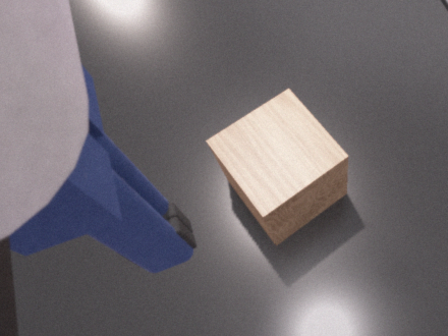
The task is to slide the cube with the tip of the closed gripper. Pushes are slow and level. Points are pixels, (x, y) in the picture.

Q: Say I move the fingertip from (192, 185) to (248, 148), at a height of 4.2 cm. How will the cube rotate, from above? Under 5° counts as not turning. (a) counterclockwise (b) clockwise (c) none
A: b
